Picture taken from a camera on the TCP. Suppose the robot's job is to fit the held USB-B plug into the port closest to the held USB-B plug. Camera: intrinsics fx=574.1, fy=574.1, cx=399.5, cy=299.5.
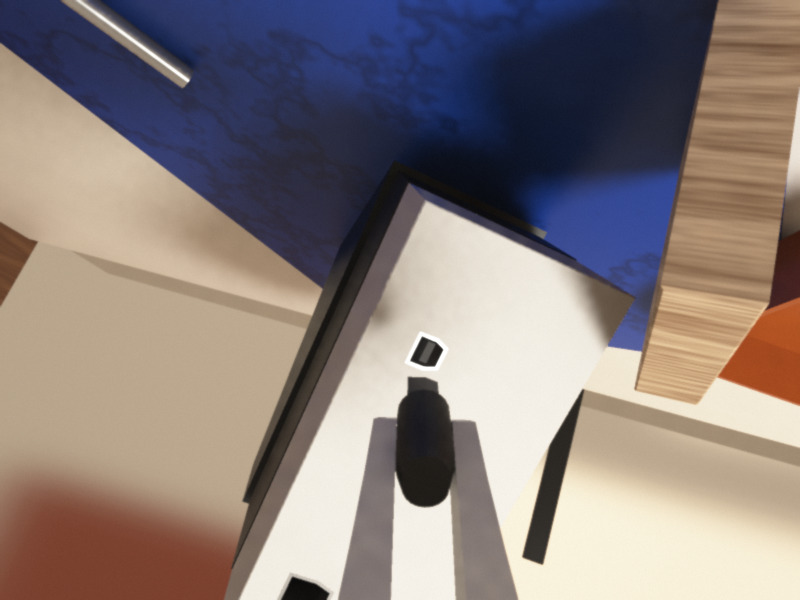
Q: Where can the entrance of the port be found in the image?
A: (427, 353)
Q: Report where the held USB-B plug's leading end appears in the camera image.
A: (422, 391)
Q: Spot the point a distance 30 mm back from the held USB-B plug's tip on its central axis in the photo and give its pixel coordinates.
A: (425, 467)
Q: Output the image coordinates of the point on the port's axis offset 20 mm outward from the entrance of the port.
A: (437, 384)
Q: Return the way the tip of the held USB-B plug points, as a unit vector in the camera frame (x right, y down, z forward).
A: [0.02, -0.34, 0.94]
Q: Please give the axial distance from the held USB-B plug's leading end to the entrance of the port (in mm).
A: 24 mm
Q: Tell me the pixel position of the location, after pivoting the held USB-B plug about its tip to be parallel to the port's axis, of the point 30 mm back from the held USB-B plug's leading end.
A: (440, 460)
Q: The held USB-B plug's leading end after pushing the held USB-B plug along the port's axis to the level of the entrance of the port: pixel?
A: (412, 353)
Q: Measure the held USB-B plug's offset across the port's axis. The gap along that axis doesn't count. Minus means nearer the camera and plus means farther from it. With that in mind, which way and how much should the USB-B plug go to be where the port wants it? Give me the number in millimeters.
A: +1 mm
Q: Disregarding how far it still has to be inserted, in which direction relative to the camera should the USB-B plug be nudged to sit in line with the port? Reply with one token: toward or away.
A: away
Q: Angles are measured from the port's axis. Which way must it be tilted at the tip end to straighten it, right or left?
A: left
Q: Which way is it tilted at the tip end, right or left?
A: right
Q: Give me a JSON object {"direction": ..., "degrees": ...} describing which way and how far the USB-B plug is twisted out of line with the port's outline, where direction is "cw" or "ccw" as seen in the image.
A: {"direction": "ccw", "degrees": 23.7}
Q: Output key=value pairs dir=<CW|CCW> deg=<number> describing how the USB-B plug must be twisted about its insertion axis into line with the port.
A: dir=CW deg=23.7
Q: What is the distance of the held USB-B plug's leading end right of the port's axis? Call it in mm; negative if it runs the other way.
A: -4
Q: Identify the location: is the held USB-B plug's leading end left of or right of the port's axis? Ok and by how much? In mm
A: Left, 4 mm
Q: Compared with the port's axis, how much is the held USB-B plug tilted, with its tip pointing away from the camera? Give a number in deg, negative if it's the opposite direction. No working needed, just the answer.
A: -1.4
